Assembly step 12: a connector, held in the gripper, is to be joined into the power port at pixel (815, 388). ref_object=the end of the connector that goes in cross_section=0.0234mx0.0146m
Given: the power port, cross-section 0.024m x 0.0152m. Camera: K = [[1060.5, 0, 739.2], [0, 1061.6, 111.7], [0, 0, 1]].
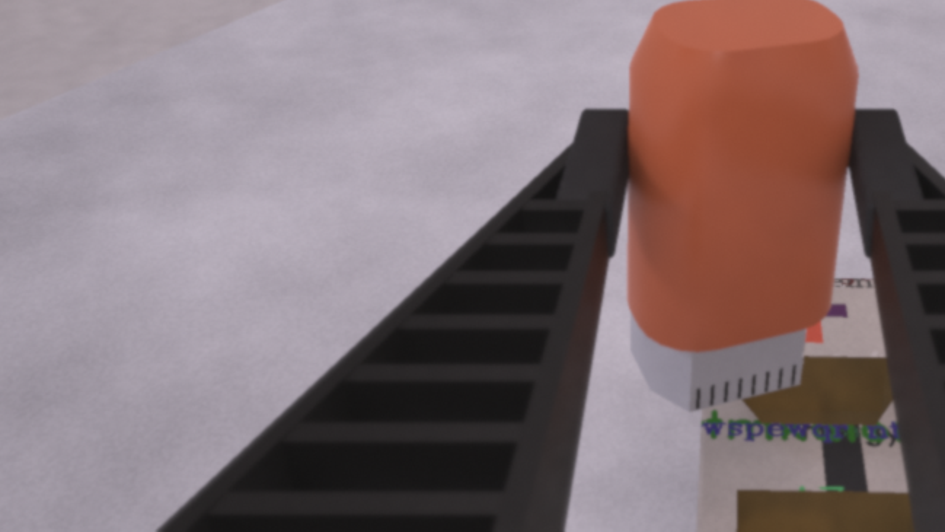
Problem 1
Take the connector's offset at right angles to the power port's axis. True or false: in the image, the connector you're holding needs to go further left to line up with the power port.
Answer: False

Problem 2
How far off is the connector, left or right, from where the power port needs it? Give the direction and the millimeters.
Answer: 13.4 mm left

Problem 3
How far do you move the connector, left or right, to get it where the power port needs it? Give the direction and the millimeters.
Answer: 13.4 mm right

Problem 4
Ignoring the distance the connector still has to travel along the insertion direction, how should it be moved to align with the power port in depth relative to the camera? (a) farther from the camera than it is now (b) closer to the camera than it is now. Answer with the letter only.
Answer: a

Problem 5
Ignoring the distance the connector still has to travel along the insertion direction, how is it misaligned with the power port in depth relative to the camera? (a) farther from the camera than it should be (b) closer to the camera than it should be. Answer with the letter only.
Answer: b

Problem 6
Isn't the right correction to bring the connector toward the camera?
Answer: No

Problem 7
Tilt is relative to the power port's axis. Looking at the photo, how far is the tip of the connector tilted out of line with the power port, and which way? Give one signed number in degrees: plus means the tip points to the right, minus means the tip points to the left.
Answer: -2°

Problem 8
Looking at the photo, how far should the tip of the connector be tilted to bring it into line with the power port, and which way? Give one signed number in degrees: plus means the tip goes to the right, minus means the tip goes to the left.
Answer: 2°

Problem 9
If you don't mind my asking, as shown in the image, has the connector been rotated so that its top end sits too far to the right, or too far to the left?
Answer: Its top end sits 2° too far to the right.

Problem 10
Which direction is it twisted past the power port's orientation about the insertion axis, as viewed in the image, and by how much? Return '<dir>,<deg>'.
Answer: counterclockwise,23

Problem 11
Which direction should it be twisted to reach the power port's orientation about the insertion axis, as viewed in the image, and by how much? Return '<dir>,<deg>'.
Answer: clockwise,23

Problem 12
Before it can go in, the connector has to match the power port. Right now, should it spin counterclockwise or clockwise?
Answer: clockwise
